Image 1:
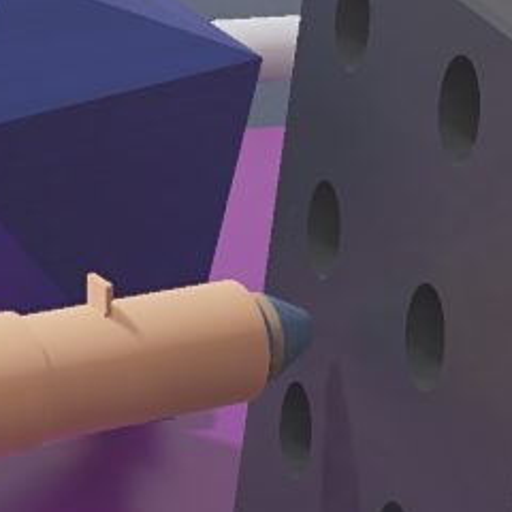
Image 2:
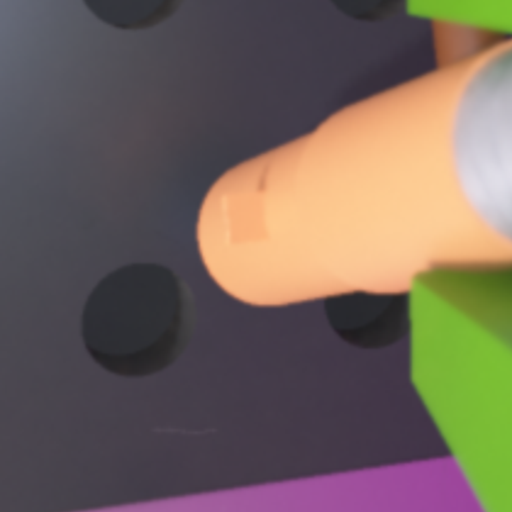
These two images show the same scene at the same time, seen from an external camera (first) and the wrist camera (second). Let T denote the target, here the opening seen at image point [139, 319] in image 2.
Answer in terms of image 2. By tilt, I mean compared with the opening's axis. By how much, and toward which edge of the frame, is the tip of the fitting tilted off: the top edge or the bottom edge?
15° toward the bottom edge
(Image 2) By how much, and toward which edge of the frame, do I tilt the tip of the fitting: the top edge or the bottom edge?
15° toward the top edge
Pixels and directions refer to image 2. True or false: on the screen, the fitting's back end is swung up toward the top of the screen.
True
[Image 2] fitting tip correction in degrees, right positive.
5
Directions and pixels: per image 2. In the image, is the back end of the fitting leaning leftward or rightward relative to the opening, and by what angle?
Rightward, 5°
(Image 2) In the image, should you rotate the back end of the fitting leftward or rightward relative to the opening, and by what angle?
Leftward, 5°
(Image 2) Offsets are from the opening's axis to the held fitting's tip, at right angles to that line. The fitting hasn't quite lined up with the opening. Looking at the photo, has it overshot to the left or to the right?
It has overshot to the right.
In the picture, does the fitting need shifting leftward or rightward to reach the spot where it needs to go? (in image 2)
It needs shifting leftward.
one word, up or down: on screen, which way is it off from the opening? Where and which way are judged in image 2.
up
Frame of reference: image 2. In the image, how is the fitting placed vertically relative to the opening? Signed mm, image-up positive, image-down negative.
+7.6 mm
